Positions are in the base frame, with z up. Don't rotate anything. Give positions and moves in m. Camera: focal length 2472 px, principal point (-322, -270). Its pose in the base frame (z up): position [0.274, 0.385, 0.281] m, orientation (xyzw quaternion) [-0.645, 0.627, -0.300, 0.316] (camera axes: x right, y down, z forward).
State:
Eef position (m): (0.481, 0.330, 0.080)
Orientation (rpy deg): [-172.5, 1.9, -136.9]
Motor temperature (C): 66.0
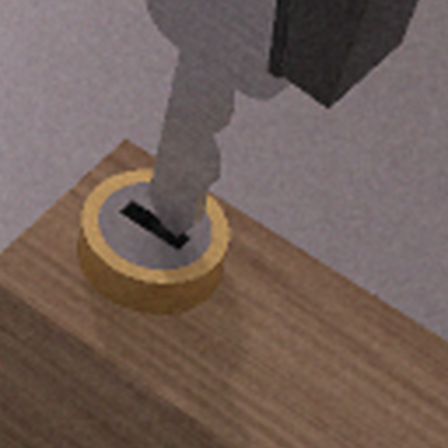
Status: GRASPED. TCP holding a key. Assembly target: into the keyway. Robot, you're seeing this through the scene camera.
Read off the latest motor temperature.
66.0 C

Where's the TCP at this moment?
(0.481, 0.330, 0.080)

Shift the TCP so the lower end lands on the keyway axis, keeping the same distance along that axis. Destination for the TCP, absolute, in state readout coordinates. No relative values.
(0.481, 0.332, 0.080)
